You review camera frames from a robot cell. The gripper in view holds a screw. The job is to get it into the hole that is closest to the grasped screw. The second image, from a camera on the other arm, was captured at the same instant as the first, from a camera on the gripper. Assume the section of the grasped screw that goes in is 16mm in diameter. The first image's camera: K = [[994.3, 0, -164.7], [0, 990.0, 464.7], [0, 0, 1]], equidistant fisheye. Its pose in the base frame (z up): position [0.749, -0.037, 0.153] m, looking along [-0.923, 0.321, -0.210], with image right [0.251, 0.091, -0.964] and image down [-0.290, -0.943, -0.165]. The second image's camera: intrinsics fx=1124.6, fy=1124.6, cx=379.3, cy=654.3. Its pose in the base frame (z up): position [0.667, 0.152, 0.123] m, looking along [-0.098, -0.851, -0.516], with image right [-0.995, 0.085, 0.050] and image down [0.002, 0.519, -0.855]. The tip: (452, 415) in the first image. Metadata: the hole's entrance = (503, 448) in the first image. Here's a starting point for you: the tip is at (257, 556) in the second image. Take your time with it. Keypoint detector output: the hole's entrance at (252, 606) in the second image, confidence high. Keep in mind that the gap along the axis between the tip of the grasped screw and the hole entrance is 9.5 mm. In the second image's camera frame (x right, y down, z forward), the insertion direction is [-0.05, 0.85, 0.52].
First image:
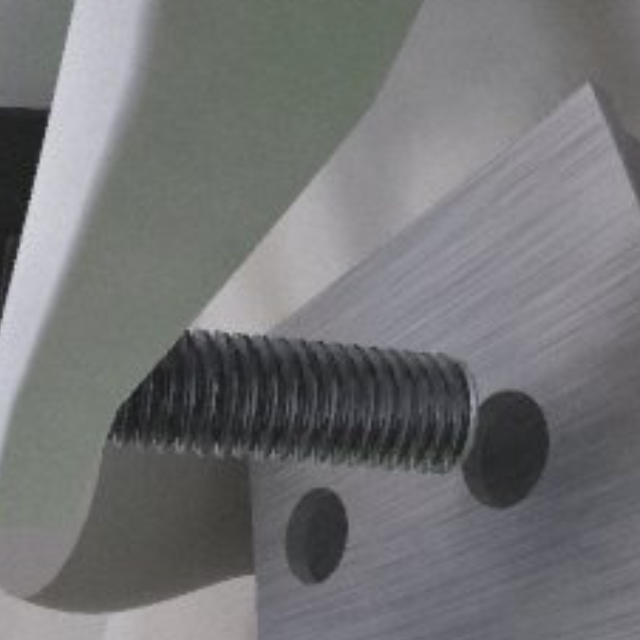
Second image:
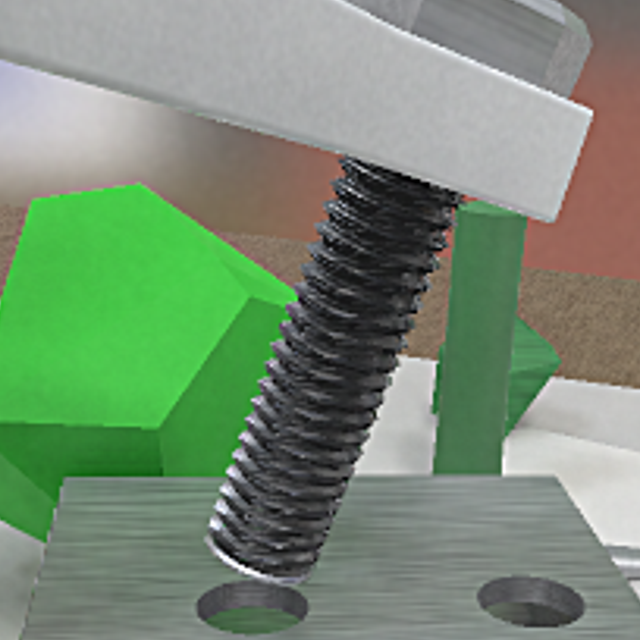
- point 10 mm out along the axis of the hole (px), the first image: (457, 435)
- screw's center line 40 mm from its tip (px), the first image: (166, 389)
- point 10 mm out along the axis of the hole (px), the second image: (252, 543)
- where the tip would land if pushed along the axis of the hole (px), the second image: (258, 616)
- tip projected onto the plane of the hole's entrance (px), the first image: (496, 429)

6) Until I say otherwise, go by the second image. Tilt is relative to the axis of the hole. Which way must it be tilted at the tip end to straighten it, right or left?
right

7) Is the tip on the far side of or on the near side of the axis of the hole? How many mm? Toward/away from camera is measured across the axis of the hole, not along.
near side, 3 mm

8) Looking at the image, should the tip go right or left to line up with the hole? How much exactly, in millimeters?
left, 1 mm

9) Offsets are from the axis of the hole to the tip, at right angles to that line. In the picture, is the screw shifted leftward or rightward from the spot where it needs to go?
It's shifted rightward.
